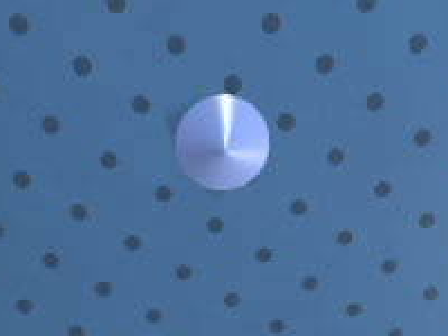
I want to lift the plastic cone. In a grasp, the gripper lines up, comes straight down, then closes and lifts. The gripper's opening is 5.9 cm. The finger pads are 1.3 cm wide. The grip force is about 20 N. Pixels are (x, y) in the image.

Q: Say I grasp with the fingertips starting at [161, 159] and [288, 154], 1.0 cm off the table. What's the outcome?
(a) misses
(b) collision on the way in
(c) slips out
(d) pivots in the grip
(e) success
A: c
